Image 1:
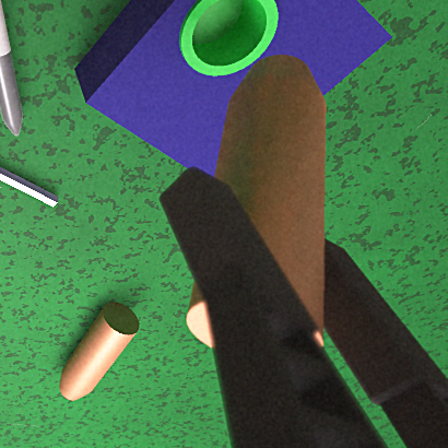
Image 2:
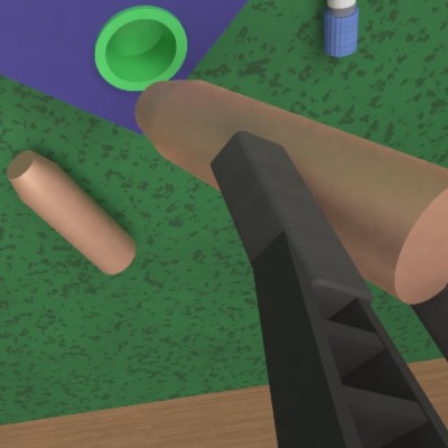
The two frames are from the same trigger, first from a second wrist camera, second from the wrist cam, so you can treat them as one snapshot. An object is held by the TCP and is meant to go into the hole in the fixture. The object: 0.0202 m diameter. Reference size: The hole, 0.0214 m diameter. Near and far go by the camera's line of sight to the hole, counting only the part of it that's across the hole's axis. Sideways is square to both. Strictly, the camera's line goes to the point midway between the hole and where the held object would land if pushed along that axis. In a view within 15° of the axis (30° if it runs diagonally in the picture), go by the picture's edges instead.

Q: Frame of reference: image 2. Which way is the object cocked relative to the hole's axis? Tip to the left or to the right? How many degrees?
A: Left, 27°

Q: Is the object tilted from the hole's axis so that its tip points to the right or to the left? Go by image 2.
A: Left

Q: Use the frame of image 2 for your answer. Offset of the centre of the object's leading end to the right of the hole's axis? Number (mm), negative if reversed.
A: -0.4

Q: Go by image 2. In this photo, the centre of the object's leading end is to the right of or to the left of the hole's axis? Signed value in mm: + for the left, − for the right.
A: 0.4

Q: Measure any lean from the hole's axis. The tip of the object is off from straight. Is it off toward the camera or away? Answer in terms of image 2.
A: away

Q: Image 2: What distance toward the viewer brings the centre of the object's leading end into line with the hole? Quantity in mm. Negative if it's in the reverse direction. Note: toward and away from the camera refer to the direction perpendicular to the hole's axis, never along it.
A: -0.5

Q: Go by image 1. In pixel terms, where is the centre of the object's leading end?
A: (277, 78)

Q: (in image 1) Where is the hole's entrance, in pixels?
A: (229, 32)

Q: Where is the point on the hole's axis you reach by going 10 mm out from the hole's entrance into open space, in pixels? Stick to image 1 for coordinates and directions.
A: (243, 45)

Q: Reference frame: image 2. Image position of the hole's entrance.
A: (140, 52)

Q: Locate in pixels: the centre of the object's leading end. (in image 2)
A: (158, 107)

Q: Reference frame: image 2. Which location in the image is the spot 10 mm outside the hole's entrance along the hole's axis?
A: (146, 69)

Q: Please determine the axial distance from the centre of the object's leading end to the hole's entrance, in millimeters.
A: 29.7 mm

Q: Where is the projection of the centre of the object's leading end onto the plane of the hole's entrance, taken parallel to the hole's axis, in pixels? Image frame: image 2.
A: (139, 51)

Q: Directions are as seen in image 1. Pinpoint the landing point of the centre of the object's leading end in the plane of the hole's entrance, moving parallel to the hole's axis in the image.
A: (230, 33)

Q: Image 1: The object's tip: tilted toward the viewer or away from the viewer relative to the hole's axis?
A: Away

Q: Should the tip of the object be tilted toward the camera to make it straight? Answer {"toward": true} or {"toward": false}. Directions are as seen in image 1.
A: {"toward": true}
